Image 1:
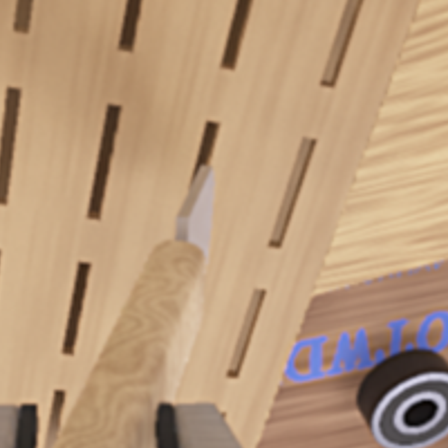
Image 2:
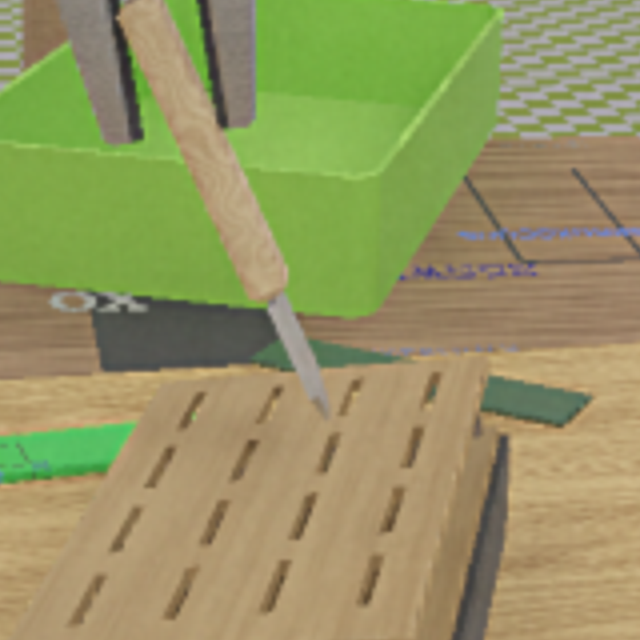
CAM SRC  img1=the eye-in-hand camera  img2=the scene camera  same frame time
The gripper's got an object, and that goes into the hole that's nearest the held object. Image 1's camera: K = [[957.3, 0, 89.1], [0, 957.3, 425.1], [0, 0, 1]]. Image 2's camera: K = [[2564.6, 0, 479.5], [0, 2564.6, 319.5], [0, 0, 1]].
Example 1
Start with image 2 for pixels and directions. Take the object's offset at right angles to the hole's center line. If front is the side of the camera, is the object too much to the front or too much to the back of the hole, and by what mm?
Too much to the front, 1.5 mm.

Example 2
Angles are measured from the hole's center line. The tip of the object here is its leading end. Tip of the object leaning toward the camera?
Yes

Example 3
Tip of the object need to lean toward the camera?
No

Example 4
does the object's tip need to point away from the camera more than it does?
yes

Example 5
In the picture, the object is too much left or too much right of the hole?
Too much right

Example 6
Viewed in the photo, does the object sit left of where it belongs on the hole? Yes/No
No

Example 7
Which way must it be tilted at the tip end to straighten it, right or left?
left

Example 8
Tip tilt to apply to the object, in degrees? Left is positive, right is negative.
+15°
